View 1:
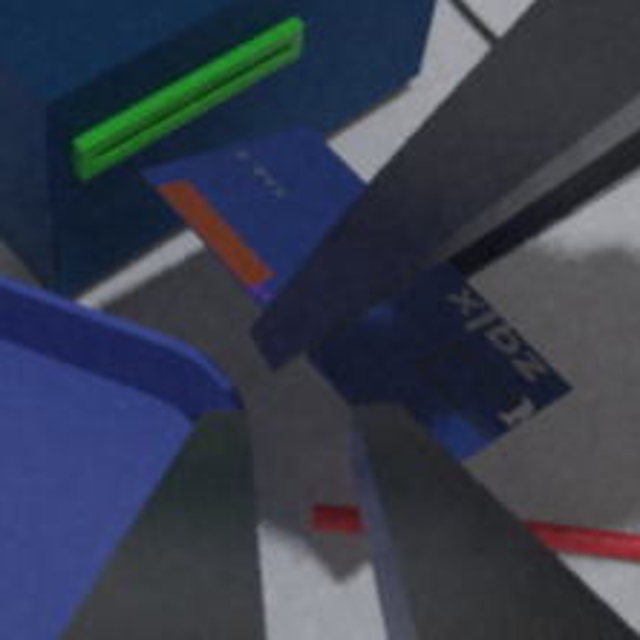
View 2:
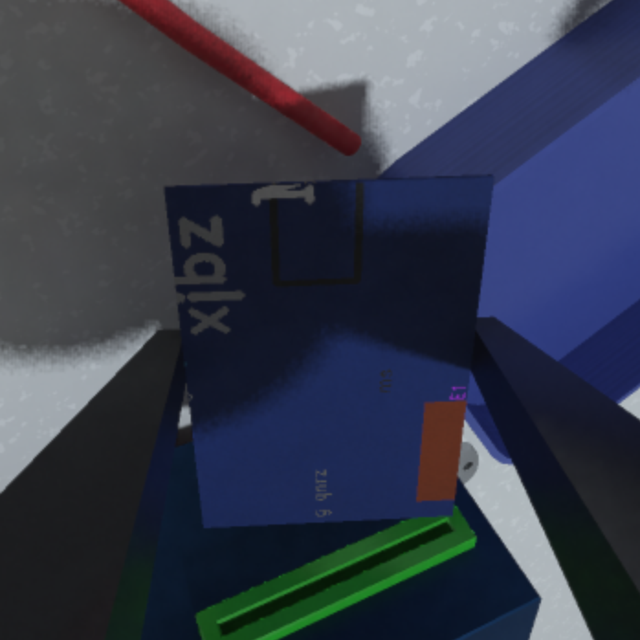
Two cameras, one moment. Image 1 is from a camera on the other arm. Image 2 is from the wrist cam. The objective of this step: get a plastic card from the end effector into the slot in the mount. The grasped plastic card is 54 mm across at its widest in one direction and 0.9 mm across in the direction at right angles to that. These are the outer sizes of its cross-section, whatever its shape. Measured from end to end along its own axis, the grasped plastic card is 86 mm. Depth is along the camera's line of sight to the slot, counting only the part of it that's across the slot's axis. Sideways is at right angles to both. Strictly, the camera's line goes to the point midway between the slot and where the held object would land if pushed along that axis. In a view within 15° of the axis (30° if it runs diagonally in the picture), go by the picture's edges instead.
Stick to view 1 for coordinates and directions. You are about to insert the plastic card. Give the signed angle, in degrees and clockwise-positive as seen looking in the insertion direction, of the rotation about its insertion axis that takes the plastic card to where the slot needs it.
-21°

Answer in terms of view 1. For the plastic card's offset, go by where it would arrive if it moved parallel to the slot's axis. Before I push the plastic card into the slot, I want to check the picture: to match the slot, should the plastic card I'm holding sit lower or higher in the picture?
higher

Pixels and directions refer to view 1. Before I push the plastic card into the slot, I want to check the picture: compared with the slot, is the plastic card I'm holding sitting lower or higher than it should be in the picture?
lower

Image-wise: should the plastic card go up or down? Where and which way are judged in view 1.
Up

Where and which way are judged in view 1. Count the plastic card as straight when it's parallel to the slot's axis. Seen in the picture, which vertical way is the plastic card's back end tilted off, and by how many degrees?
Down, 3°

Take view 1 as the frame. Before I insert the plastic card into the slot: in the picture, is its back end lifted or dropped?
Dropped

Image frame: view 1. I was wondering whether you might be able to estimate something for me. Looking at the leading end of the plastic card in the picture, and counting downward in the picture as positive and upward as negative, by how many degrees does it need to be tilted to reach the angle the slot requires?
+3°

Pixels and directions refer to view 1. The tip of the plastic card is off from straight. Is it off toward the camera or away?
toward

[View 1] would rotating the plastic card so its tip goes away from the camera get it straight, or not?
yes

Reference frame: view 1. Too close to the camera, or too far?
Too far.

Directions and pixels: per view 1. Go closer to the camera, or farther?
Closer.

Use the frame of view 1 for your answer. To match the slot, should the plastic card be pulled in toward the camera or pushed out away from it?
Pulled in
